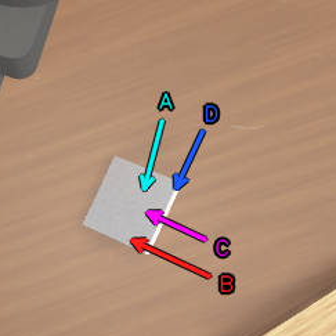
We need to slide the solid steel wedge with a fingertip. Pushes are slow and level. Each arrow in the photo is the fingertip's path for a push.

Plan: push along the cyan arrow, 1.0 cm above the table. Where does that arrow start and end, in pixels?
From (162, 120) to (144, 188)

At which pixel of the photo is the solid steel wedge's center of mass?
(138, 208)

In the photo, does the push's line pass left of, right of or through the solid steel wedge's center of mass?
Through it

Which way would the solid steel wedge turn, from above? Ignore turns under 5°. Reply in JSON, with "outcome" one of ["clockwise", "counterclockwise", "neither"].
{"outcome": "neither"}
